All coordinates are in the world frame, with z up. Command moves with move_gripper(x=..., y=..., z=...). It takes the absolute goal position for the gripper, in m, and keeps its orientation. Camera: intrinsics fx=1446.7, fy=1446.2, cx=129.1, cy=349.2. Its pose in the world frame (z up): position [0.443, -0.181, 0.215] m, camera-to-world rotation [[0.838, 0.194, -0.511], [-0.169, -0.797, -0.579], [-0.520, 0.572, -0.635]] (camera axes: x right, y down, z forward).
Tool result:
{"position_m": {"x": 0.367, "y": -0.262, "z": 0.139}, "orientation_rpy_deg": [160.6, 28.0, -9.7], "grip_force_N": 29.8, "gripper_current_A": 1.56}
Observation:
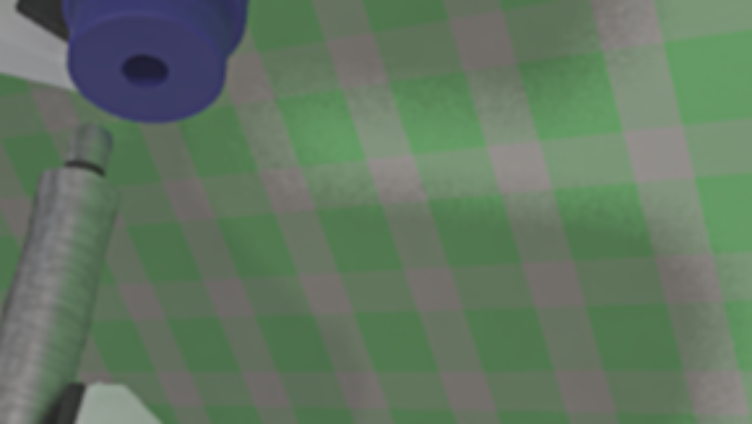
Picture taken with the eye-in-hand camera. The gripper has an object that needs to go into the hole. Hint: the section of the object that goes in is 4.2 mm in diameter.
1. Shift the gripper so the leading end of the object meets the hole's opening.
move_gripper(x=0.368, y=-0.260, z=0.130)
